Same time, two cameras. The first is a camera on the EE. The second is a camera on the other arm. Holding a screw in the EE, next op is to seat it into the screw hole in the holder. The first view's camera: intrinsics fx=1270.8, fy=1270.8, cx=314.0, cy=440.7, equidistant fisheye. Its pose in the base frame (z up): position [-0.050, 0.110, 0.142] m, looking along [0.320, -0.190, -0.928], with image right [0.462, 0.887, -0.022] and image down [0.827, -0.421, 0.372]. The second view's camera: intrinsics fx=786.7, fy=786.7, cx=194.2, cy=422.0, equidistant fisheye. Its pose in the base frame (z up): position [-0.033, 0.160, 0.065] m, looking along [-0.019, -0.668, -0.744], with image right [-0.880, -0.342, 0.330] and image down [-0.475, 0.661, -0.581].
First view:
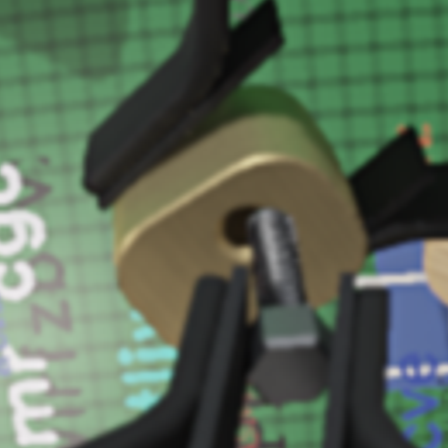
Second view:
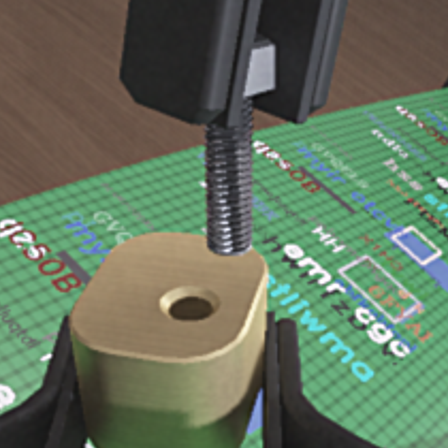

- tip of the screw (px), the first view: x=270, y=227
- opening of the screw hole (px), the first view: x=247, y=232
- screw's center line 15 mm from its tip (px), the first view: x=284, y=320
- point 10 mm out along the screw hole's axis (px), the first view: x=257, y=281
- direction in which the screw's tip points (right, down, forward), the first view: [-0.11, -0.70, 0.71]
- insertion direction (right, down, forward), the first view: [-0.15, -0.65, 0.74]
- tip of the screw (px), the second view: x=229, y=246
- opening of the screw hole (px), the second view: x=190, y=303
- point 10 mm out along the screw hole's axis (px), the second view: x=187, y=232
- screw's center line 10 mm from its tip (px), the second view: x=228, y=159
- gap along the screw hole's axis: 12 mm
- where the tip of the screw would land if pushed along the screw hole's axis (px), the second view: x=229, y=335
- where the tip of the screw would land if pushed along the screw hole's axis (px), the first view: x=257, y=170
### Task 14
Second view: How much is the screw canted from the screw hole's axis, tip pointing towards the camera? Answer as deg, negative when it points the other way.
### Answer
4
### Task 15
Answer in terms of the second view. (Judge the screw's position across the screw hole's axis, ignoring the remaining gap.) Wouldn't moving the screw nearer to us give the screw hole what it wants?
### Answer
No
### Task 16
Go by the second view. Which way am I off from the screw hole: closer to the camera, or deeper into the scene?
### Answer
Closer to the camera.
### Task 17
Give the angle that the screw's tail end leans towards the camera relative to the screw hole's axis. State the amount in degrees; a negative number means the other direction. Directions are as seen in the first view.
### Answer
-3
